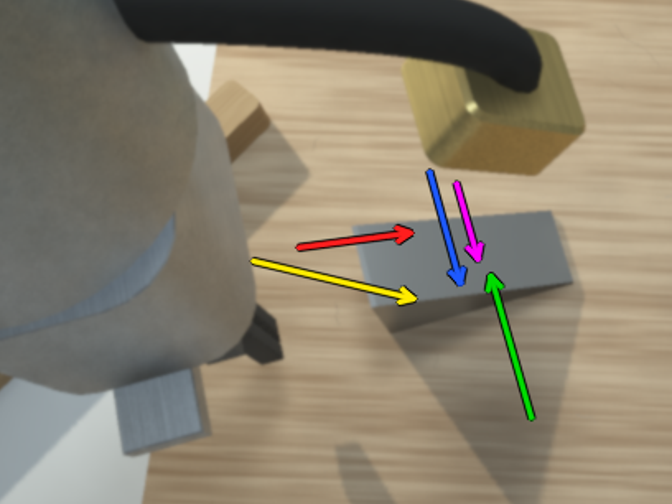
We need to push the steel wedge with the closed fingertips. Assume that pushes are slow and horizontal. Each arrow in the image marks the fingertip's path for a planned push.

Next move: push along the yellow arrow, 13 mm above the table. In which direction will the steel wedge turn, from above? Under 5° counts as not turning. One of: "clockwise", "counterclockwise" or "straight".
counterclockwise
